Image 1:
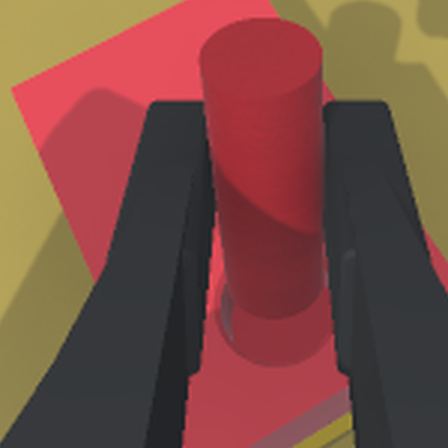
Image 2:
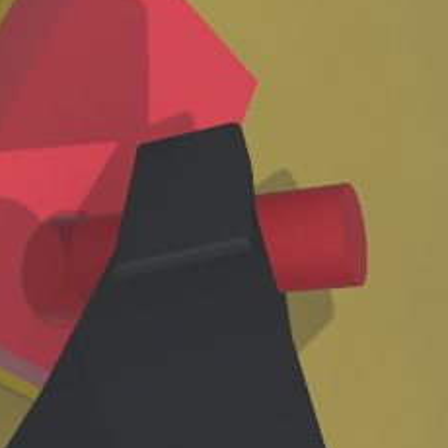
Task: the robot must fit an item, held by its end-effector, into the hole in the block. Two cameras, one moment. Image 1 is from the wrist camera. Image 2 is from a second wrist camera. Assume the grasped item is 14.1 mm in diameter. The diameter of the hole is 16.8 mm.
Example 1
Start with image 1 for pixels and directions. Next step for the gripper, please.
Swing the item's tail end 9° left and 17° toward the camera, pivoting on its tip. Move the item 0.0023 m toward the camera. Then guide it straight in.
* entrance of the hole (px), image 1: (277, 300)
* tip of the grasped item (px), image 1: (275, 276)
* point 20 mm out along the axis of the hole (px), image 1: (260, 256)
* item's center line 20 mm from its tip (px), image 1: (268, 181)
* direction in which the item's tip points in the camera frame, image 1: [0.04, 0.78, 0.62]
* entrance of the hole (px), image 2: (69, 268)
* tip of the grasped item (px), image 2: (95, 260)
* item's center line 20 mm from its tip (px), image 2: (212, 248)
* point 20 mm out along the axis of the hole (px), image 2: (160, 276)
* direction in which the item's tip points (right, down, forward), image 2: [-0.92, 0.16, 0.37]
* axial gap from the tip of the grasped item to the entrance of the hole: 0.0035 m
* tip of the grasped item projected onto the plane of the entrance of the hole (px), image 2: (80, 259)
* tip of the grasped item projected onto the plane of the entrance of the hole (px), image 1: (277, 283)

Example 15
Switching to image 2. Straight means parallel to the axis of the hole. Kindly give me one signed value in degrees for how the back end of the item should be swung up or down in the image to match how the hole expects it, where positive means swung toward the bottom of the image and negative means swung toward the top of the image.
+9°

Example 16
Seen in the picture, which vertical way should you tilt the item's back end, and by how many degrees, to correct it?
Down, 9°
